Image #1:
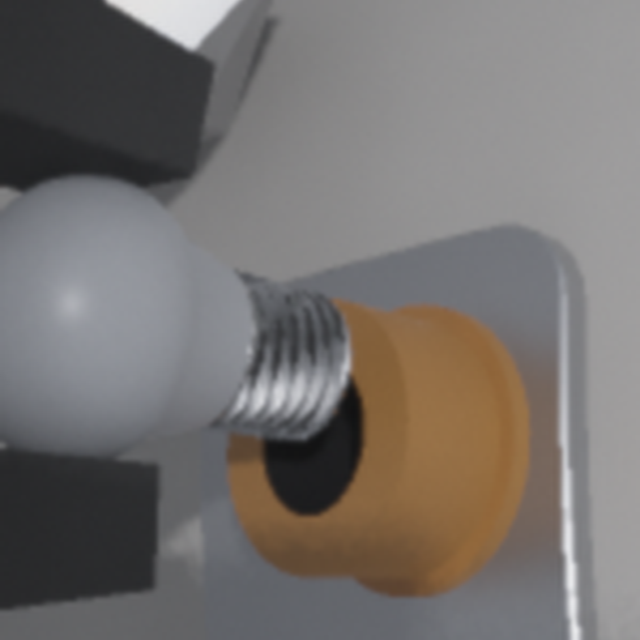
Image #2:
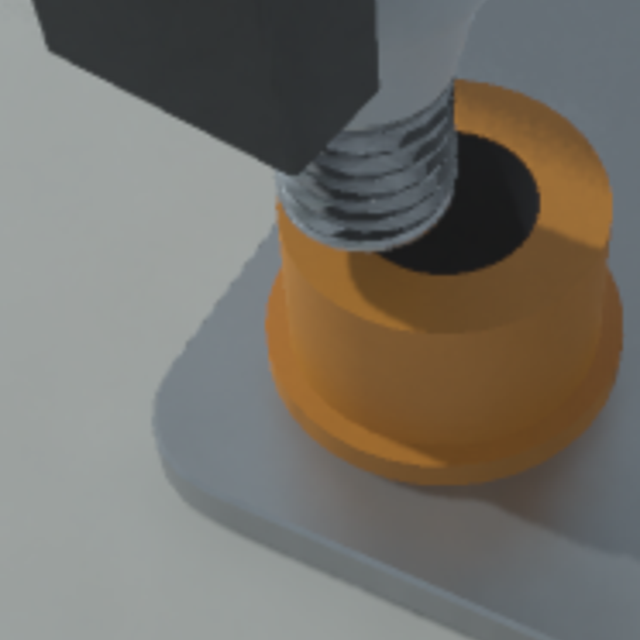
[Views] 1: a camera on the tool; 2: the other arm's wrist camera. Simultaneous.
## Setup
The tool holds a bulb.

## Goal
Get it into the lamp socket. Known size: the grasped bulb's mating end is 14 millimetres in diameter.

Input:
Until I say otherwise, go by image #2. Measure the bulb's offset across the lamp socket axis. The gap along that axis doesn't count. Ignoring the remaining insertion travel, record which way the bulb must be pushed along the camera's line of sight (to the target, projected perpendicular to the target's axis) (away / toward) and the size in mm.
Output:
Away, 3.0 mm
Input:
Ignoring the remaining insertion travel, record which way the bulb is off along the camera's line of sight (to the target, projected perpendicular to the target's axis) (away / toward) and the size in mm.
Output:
Toward, 3.0 mm
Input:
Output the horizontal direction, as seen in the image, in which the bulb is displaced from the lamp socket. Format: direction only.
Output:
left
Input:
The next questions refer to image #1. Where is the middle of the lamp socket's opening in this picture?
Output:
x=311, y=437
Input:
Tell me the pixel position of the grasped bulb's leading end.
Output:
x=304, y=366
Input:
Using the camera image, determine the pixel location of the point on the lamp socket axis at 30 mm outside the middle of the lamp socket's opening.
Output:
x=81, y=405
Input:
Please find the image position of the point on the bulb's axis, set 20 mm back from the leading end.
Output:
x=152, y=336
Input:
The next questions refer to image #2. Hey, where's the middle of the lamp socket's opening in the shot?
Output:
x=444, y=200
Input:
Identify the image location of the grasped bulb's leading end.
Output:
x=366, y=187
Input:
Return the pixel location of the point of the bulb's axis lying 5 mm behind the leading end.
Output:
x=363, y=142
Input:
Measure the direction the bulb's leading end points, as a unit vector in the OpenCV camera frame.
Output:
[0.00, 0.53, 0.85]
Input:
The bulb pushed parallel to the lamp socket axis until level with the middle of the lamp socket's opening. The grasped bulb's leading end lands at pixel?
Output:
x=368, y=231
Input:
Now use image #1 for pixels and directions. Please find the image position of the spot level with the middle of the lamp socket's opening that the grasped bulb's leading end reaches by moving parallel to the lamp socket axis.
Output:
x=338, y=373
